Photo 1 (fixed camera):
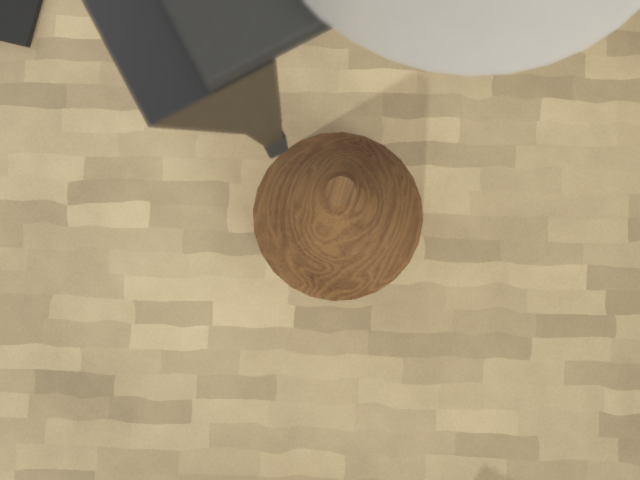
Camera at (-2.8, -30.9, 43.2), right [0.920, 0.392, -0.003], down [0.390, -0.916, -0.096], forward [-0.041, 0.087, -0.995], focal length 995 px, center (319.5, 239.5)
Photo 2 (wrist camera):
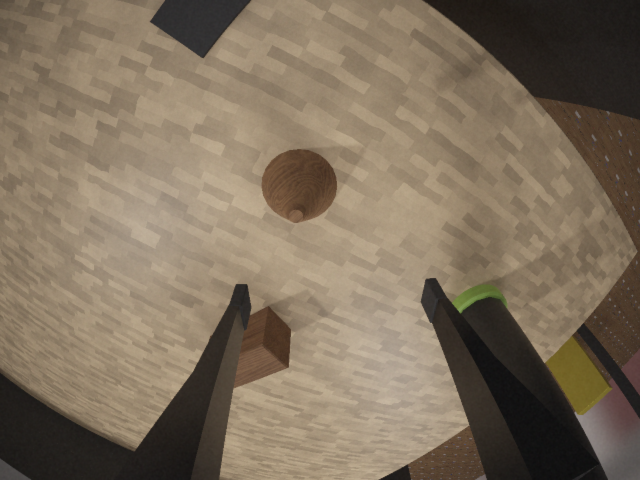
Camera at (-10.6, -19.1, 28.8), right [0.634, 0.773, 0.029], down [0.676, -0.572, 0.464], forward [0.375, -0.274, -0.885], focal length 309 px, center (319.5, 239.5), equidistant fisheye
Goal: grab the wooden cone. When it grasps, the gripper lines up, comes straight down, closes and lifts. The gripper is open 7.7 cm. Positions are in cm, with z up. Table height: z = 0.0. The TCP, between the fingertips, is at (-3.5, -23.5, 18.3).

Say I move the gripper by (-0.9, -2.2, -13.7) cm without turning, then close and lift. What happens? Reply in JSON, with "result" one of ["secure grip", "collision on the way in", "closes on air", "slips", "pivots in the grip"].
{"result": "secure grip"}

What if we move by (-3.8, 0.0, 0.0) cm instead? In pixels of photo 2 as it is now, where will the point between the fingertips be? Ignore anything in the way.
(277, 235)

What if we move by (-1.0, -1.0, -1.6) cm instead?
(305, 272)

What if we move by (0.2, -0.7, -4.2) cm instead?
(324, 257)

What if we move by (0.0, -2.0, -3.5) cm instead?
(303, 275)

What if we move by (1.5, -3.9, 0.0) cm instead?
(294, 351)

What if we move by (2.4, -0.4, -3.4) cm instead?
(353, 287)

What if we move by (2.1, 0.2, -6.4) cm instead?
(352, 250)

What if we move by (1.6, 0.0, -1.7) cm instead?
(355, 293)
